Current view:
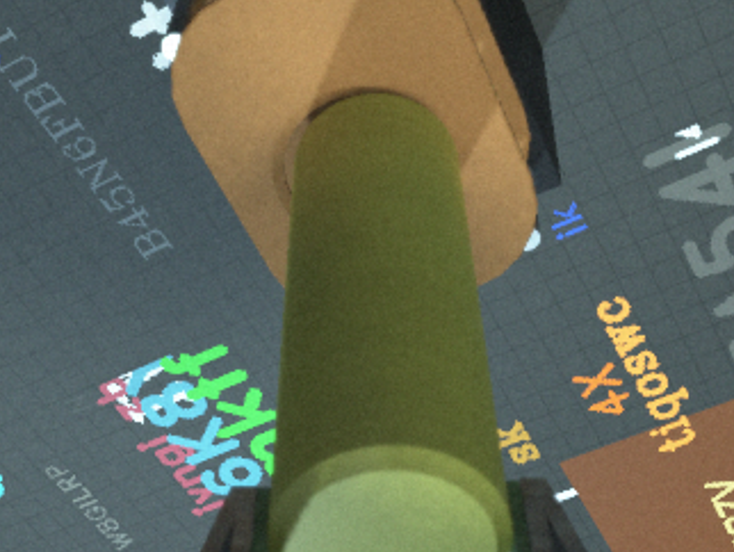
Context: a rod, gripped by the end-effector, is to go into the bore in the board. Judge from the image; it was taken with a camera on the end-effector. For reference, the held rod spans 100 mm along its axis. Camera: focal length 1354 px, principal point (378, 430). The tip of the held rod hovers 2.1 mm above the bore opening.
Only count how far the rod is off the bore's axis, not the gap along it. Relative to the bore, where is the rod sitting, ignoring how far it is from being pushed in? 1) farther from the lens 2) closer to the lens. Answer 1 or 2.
2
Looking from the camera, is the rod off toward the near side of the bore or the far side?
Near side
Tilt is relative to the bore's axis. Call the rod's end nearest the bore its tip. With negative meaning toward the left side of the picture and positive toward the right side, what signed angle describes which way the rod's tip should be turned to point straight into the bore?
+2°
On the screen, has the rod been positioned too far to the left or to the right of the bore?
It has been positioned too far to the right.
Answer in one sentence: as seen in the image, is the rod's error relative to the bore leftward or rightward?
Its error is rightward.
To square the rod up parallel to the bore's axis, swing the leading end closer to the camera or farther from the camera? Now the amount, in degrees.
closer, 4°
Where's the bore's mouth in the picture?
(365, 172)
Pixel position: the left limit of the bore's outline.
(283, 166)
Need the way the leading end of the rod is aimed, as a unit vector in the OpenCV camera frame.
[-0.02, -0.61, 0.80]
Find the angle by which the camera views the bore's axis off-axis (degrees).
30°
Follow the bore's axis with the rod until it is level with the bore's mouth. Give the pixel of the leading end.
(376, 160)
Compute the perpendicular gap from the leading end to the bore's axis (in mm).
3.2 mm
